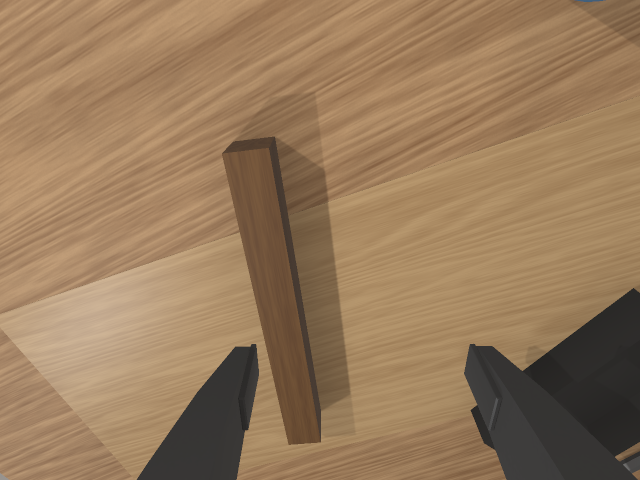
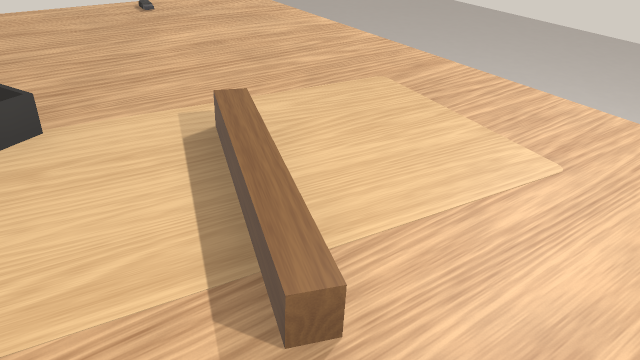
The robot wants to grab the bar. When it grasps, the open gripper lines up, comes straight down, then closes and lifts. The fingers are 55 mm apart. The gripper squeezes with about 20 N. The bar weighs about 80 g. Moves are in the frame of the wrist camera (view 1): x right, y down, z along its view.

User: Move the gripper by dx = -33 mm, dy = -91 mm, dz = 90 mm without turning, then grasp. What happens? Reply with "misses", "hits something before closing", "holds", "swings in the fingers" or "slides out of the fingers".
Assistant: misses

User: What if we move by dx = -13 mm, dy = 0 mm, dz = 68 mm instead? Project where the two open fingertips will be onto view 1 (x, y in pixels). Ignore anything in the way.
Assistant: [253, 312] and [379, 311]

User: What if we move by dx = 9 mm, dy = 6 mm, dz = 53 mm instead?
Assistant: [302, 333] and [441, 332]
